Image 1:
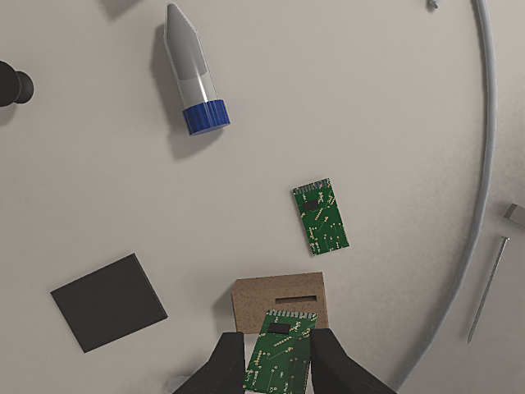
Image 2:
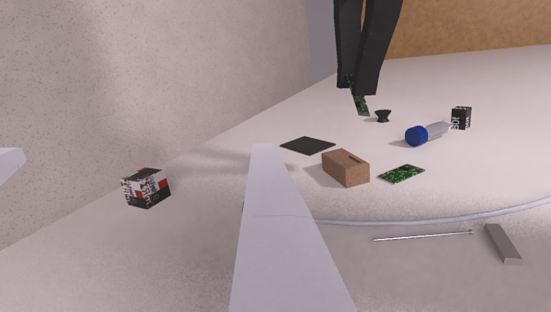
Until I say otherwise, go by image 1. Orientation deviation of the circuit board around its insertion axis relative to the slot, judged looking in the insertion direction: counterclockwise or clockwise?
clockwise

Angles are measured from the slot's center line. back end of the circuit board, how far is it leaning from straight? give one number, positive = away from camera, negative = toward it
+12°

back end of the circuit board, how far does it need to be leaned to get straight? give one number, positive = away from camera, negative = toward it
-12°

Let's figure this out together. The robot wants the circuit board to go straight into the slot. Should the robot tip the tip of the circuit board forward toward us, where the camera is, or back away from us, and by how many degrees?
Back away from us, 12 degrees.

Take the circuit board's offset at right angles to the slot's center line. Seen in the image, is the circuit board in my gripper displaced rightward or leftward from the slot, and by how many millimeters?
Leftward, 1.3 mm

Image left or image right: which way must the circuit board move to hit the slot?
Image right

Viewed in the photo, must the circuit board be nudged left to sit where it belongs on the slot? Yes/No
No

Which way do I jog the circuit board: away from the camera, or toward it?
away

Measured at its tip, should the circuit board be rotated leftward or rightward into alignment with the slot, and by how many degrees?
Leftward, 8°
